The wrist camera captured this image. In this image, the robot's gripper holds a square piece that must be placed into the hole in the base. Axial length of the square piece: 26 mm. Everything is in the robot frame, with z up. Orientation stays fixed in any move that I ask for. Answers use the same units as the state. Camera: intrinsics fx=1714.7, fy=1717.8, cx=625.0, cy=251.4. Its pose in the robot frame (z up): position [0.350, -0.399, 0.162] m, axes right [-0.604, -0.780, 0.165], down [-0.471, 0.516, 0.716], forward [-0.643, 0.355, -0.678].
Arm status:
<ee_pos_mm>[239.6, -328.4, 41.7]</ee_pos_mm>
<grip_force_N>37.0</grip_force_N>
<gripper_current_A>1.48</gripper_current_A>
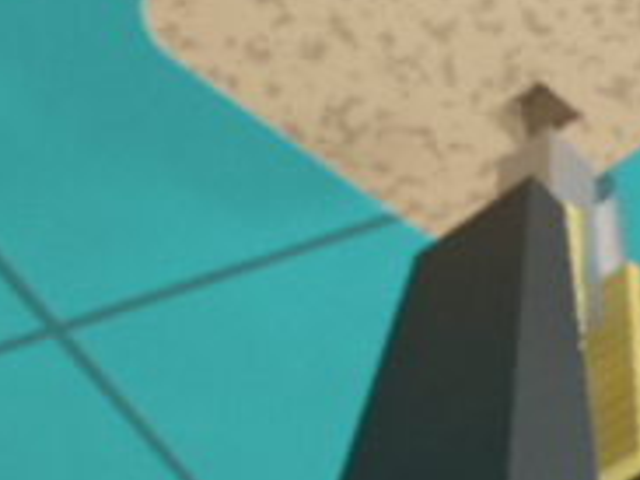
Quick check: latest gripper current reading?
1.48 A
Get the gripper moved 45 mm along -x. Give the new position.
[194.6, -328.4, 41.7]
